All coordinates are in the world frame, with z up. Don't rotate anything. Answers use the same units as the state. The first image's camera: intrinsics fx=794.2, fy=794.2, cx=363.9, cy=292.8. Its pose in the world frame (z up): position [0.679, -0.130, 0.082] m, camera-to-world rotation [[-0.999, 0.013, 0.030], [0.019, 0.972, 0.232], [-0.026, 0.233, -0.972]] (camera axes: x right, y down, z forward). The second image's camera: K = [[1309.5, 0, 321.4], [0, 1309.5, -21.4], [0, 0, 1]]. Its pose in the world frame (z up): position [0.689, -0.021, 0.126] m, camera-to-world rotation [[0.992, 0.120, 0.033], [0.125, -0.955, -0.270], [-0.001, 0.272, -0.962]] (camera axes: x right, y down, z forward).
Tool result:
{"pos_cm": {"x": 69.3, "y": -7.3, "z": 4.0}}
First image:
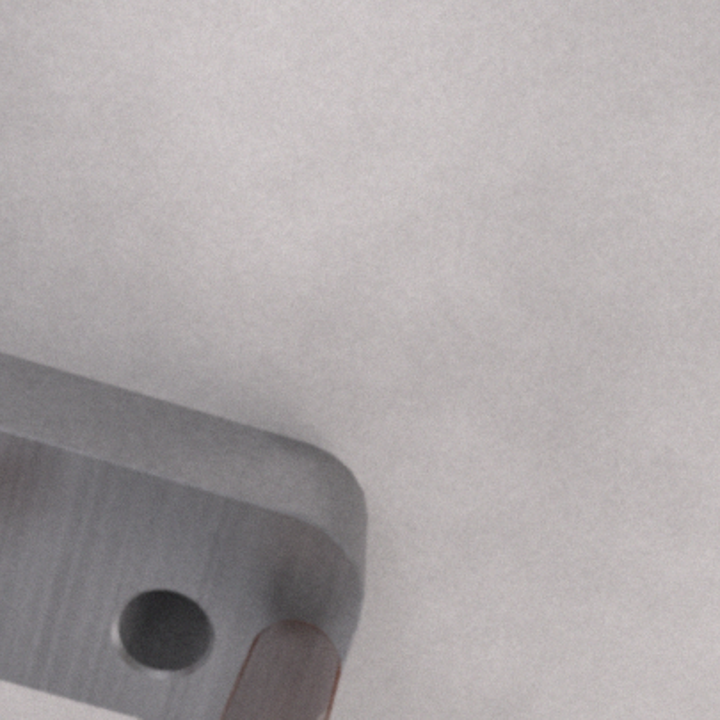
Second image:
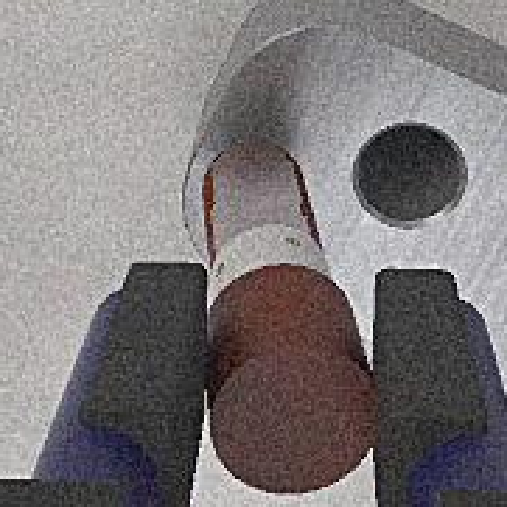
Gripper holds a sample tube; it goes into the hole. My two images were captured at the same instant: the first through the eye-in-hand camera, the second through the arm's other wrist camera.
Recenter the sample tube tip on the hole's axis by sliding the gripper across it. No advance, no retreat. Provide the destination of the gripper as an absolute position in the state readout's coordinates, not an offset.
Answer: {"x": 70.8, "y": -7.2, "z": 4.0}
